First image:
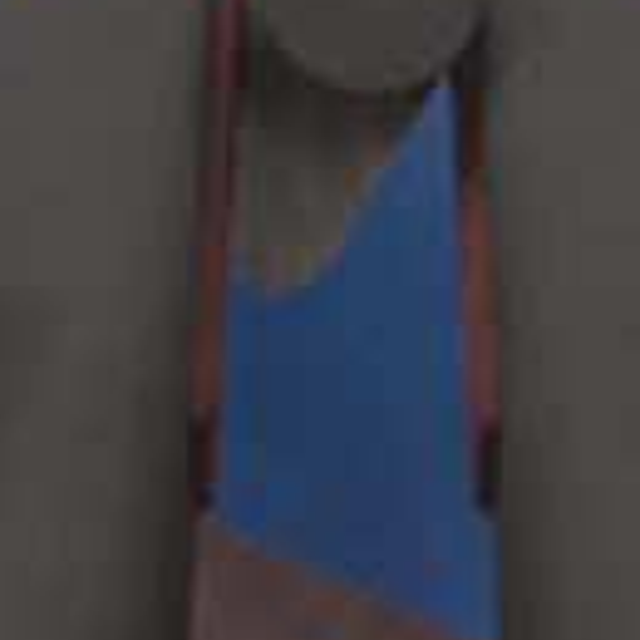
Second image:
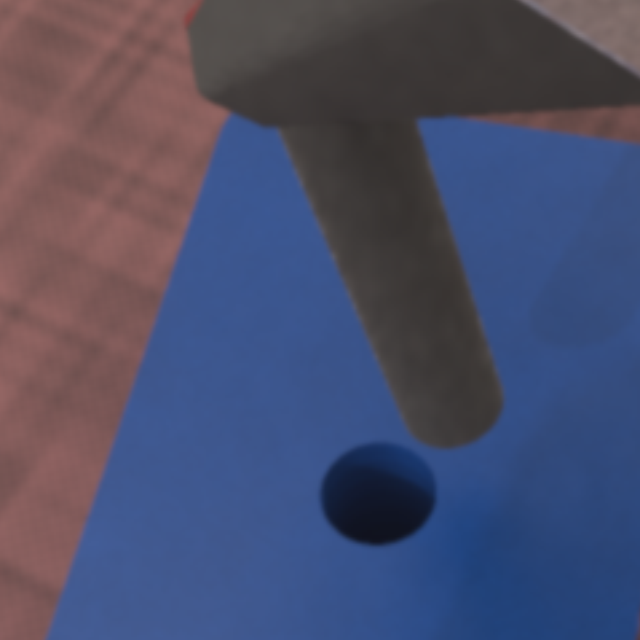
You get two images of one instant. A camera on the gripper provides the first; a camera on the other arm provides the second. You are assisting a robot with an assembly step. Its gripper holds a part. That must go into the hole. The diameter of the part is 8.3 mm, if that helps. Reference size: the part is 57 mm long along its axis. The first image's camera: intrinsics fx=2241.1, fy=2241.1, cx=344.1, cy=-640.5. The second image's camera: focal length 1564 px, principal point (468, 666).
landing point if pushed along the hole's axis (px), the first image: (274, 211)
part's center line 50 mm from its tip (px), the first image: (353, 14)
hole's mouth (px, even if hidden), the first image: (269, 94)
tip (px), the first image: (272, 215)
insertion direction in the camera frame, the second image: [0.03, 0.39, 0.92]
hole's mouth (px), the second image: (378, 493)

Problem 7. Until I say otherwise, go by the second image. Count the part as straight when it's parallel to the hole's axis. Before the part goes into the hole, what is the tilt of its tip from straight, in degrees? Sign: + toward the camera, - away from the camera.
+4°

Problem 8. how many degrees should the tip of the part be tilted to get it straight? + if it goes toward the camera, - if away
-4°

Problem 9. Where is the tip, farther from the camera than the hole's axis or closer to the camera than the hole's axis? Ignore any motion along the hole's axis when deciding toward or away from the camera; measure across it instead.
farther

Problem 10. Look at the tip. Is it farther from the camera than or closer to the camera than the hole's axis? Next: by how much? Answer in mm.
farther, 0.8 mm
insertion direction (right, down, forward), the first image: [-0.02, 0.34, 0.94]
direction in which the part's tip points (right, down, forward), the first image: [-0.09, 0.49, 0.87]
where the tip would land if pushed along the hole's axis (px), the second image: (457, 475)
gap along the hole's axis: 11.2 mm

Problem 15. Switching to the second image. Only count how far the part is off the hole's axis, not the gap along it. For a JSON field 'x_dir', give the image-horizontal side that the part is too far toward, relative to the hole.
right
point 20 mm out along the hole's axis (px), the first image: (264, 83)
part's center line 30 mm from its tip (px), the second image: (350, 132)
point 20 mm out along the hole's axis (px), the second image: (355, 360)
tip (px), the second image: (452, 404)

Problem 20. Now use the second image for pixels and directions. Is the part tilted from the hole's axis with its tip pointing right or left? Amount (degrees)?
right, 10°

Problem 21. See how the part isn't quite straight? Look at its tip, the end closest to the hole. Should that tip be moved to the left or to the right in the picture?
Left

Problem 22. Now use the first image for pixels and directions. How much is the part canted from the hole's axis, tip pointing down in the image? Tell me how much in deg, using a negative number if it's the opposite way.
9
